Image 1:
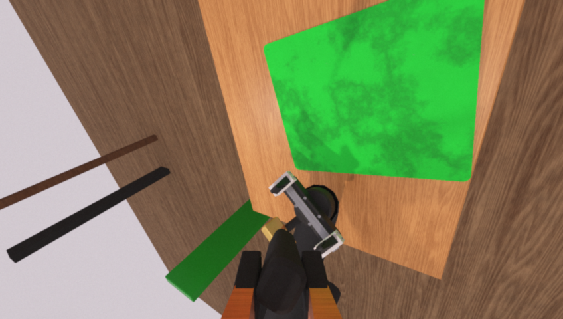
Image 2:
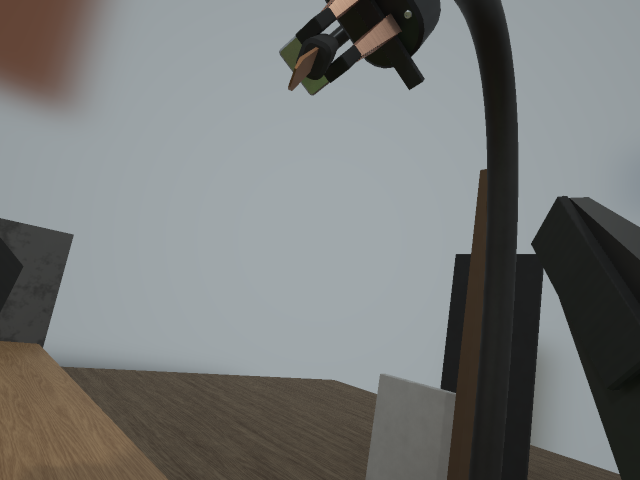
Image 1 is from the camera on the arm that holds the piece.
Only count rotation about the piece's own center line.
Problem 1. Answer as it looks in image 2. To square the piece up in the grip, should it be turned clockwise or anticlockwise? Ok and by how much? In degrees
clockwise, 30 degrees
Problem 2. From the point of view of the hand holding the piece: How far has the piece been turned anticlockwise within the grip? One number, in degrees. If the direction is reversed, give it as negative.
-30
